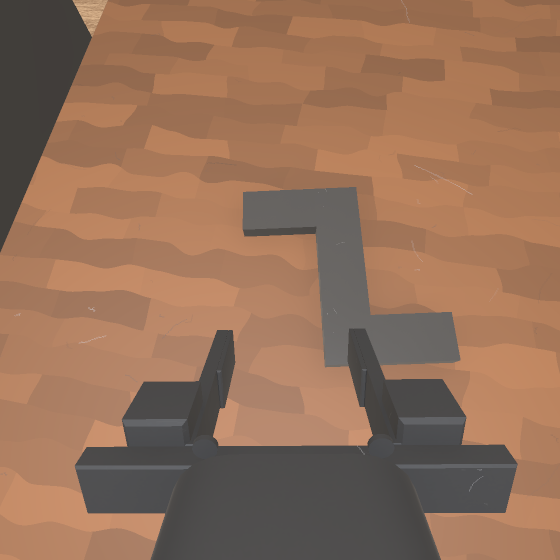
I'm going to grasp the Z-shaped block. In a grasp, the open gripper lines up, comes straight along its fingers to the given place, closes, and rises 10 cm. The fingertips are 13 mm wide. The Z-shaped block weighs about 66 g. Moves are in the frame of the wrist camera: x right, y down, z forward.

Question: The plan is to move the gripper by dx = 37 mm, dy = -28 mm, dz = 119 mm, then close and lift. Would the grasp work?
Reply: Yes.

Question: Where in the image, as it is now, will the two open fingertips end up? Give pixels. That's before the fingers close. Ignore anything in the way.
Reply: (312, 271) and (372, 270)

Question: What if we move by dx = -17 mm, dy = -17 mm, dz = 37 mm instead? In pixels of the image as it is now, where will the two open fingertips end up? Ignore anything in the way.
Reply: (205, 294) and (294, 292)

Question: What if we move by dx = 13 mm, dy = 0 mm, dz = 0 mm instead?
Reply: (271, 346) and (385, 344)

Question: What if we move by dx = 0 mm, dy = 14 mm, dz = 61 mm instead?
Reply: (248, 353) and (326, 352)

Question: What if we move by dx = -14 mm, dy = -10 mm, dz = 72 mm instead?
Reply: (224, 303) and (298, 302)

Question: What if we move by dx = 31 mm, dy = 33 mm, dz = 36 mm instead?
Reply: (314, 406) and (404, 405)

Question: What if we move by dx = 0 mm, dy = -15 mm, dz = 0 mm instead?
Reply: (234, 303) and (348, 301)

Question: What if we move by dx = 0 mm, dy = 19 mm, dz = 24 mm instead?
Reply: (241, 382) and (337, 381)
